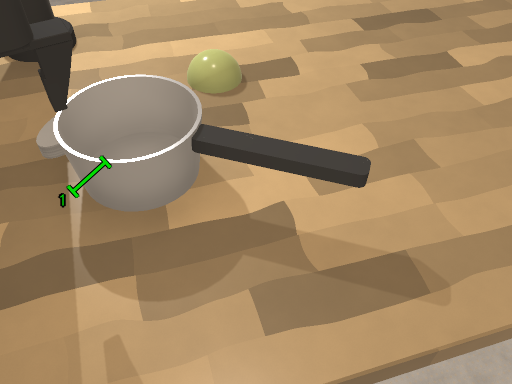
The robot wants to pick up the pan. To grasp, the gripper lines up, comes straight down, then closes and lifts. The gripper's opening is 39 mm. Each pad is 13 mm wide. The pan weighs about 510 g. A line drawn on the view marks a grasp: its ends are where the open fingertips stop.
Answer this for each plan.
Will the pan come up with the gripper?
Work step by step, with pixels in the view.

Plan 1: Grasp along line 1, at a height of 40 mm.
Open fingertips: (72, 191) and (105, 162)
Way in: clear.
The fingers overlap it by 25 mm from their tips.
Width at the pads: 7 mm
Once gripped, the pads press on it about 5° from head-on.
Weight: about 510 g
Center of mass: (147, 150), 62 mm horizontally from the middle of where it's gripped
The pads can hold that.
Answer: Yes.
